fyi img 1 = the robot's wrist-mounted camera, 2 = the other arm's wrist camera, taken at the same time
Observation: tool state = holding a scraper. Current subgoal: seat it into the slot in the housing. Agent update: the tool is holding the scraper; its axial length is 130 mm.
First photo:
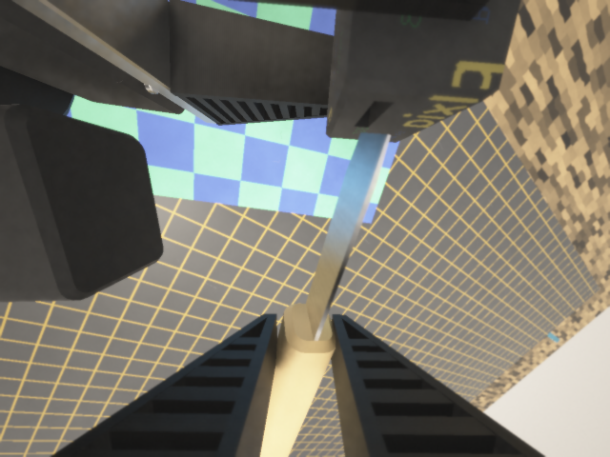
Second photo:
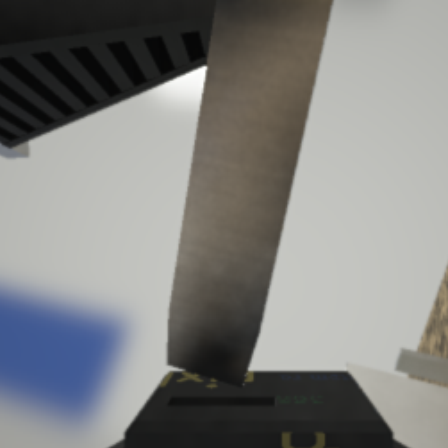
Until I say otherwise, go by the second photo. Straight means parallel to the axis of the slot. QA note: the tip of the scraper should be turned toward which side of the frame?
Right
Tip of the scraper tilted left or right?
Left
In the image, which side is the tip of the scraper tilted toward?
Left
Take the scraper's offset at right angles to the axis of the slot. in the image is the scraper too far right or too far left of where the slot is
too far left
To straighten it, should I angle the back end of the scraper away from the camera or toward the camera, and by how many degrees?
Away from the camera, 11 degrees
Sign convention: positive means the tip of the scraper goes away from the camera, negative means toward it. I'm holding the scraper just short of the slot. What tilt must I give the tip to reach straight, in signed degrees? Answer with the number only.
-11
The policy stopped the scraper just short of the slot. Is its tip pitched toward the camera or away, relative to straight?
Its tip is pitched away from the camera.
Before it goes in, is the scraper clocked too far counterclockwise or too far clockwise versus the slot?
clockwise
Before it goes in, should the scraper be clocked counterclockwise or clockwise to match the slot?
counterclockwise
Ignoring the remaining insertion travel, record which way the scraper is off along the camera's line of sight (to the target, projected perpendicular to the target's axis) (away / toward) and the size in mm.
Away, 1 mm
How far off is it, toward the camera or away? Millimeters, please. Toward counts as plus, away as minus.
-1 mm
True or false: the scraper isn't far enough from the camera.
False
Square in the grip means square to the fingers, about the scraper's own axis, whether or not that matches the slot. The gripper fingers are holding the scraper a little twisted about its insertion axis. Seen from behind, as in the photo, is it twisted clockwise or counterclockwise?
Clockwise
